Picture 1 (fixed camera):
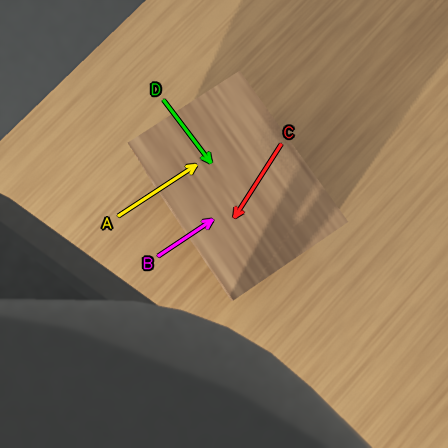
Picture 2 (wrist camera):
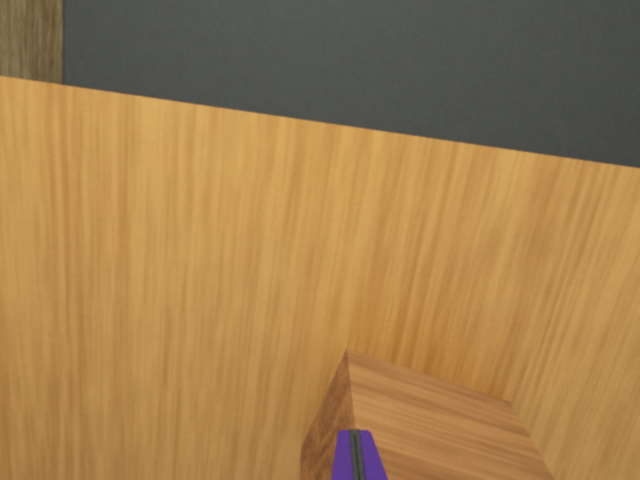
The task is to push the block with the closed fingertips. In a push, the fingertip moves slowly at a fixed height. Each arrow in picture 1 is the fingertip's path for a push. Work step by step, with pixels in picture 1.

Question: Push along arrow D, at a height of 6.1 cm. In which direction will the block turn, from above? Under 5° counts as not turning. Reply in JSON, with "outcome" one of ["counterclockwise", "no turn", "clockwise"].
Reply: Center of mass: (234, 200)
Path: (163, 100) to (210, 161)
The line of the push goes through the center of mass.
That leaves almost no lever to turn it.
Answer: {"outcome": "no turn"}
